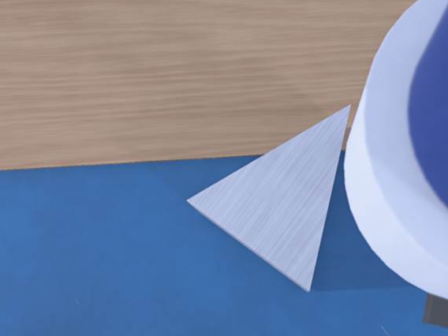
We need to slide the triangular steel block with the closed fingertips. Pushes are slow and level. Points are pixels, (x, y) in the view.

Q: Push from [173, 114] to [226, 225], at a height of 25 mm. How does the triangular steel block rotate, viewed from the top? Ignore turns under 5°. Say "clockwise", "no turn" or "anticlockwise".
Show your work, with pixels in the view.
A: In the view, it goes mostly down.
The center of mass is at [283, 203].
The push's line passes left of the center of mass.
Pushing down, left of the center of mass, turns it counterclockwise.
Answer: anticlockwise
